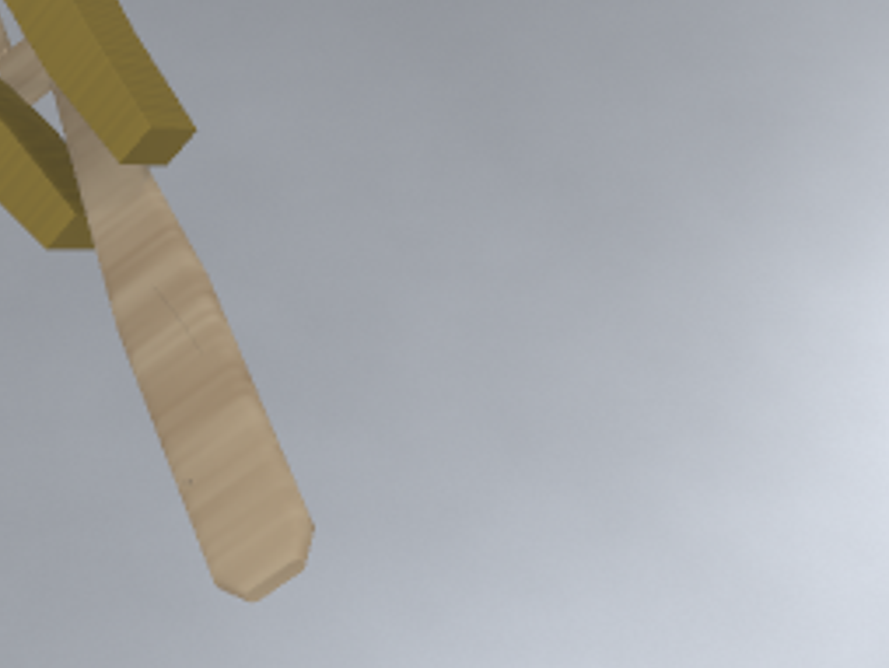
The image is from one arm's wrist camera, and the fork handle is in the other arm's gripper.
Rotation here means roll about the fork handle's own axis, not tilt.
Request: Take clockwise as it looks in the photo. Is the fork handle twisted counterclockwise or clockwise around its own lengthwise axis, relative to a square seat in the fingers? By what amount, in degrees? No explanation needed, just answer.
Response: 16 deg clockwise

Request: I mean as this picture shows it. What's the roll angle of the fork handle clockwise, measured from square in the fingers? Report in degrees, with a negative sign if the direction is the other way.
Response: 16
